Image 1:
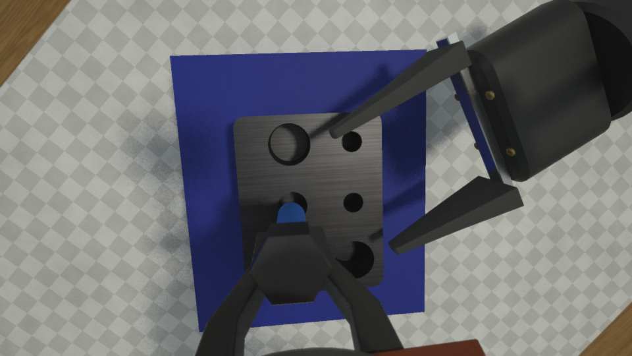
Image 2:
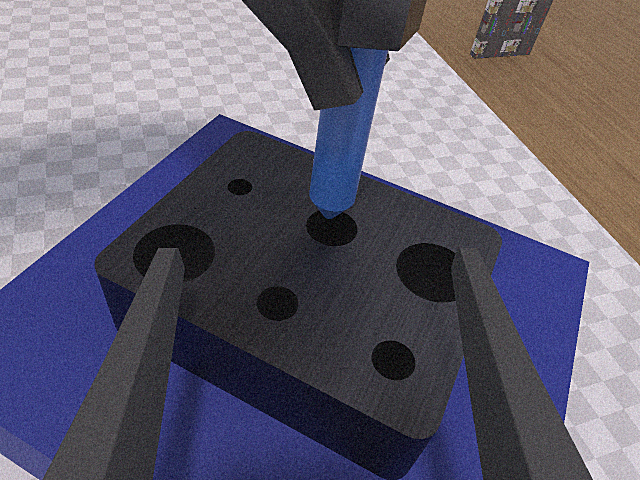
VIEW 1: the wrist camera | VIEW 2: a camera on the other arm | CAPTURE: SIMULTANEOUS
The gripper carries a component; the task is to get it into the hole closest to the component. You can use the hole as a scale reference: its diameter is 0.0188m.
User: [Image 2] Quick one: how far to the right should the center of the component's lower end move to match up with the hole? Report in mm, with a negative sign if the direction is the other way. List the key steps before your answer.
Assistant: Leading end at (328, 215), hole at (331, 227)
Gap along the axis ≈ 3.8 mm
Pushed straight in, it lands at (327, 222)
Its miss has a component of 5.0 px to the left
Scale that way ≈ 2.74 px/mm
Offset = 5.0 / 2.74 = 1.8 mm
=> 1.8
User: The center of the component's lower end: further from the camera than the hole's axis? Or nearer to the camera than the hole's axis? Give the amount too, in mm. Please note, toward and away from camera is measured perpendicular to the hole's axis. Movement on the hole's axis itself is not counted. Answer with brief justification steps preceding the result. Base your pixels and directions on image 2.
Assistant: Image 2: leading end at (328, 215), hole at (331, 227)
Image 1: leading end at (291, 211), hole at (292, 206)
Let g be the gap along the axis, d the offset away from image 2's camera, and s the offset to the right in image 2
s ≈ -1.8 mm
In image 2 it looks 3.9 mm out along the axis: 0.7 g + 0.71 d + 0.01 s = 3.9
In image 1 it looks -1.1 mm across the axis (right is positive): -0.95 d - 0.31 s = -1.1
Solving: g = 3.8 mm, d = 1.7 mm
=> further, 1.7 mm
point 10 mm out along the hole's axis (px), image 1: (293, 210)
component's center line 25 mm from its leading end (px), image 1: (291, 222)
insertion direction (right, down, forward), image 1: [-0.09, -0.15, 0.99]
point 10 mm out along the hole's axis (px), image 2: (335, 207)
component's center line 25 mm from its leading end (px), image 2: (338, 159)
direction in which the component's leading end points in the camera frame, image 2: [-0.11, 0.68, 0.72]
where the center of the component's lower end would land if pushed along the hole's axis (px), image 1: (291, 210)
